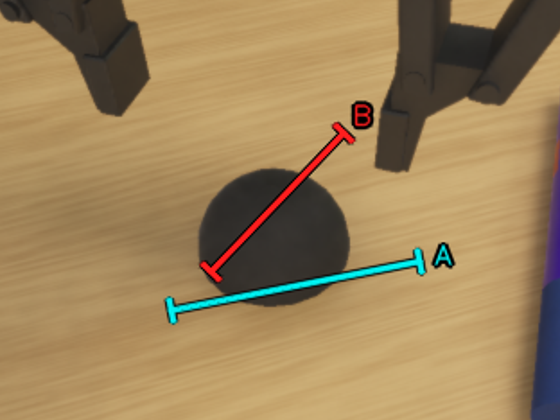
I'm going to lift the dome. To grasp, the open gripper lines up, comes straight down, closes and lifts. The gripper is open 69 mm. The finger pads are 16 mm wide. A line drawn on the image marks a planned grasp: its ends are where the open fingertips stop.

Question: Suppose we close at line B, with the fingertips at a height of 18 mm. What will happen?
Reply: It slips out of the fingers as they lift.
